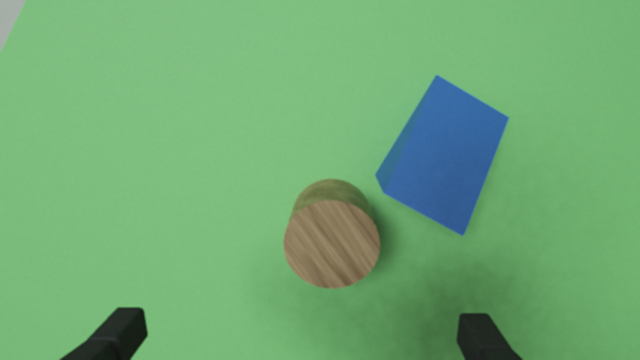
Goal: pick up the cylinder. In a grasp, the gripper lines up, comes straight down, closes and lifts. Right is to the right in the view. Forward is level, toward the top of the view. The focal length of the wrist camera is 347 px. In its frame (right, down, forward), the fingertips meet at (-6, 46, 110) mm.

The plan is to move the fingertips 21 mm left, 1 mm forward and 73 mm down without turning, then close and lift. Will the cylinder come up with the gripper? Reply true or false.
false

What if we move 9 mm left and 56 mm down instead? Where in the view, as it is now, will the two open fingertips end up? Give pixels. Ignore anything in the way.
(189, 244) and (397, 246)

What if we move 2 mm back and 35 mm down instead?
(190, 269) and (427, 273)
